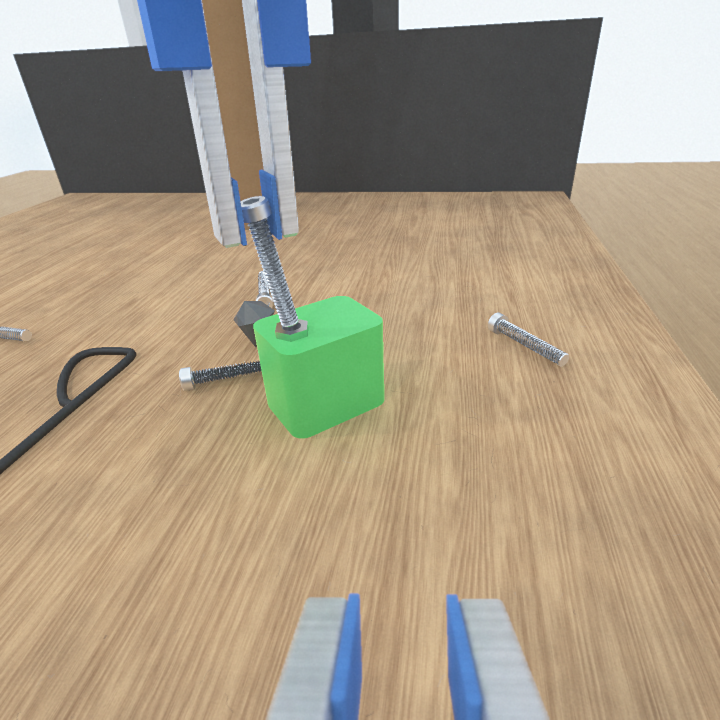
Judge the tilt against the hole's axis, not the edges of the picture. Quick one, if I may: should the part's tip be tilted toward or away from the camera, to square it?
Toward
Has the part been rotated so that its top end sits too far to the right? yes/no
no
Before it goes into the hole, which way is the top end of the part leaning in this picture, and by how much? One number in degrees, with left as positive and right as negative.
9°
